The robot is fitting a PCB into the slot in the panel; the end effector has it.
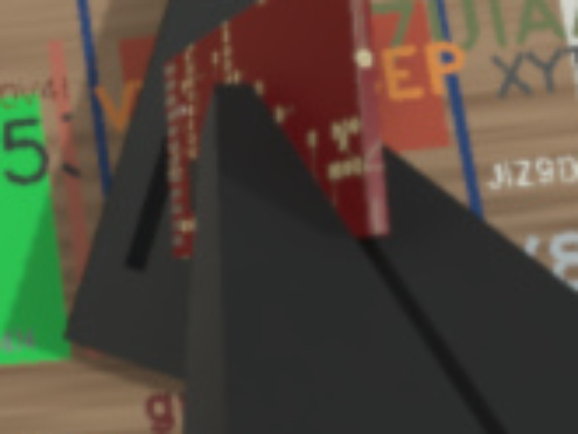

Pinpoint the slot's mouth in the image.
x=161, y=180

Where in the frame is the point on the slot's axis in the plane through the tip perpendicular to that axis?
x=171, y=169

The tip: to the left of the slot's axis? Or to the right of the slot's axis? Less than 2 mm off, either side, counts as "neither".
neither

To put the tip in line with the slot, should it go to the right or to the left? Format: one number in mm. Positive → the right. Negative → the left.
-0.5

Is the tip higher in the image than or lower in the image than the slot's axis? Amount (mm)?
1.3 mm higher

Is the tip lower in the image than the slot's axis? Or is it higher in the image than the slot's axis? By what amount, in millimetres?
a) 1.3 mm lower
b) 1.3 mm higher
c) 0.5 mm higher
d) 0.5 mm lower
b

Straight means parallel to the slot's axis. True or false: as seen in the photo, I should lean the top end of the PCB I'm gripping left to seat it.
True

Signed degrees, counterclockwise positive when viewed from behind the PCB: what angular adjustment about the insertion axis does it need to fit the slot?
-19

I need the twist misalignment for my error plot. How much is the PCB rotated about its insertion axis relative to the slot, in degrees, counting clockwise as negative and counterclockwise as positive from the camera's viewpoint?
19°

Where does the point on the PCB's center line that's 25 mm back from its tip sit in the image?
x=249, y=130

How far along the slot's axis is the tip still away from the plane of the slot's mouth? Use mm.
Can't tell exactly from nearly end-on: roughly 9 to 27 mm. A look from the side would help.

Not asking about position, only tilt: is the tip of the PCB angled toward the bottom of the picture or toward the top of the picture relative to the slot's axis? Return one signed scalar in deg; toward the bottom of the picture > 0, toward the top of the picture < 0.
0

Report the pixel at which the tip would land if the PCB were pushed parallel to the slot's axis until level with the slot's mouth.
x=164, y=171

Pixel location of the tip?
x=174, y=159

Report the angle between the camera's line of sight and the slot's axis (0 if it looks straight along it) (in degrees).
7
